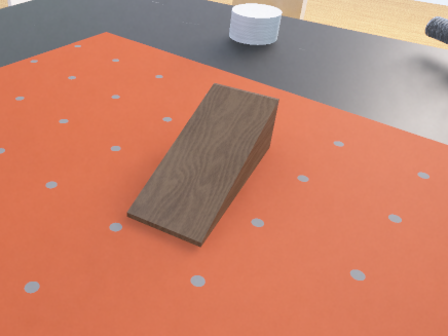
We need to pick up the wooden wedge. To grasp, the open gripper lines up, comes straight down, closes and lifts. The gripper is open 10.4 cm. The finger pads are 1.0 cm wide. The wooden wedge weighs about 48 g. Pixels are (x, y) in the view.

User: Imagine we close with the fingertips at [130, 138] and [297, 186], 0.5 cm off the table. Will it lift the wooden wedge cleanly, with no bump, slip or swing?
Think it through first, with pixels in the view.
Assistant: Way in: clear.
The fingers overlap it by 1.8 cm from their tips.
Width at the pads: 4.1 cm
Once gripped, the pads press on it head-on.
Weight: about 48 g
Center of mass: [218, 149], 0.4 cm horizontally from the middle of where it's gripped
The pads can hold that.
Answer: Yes.
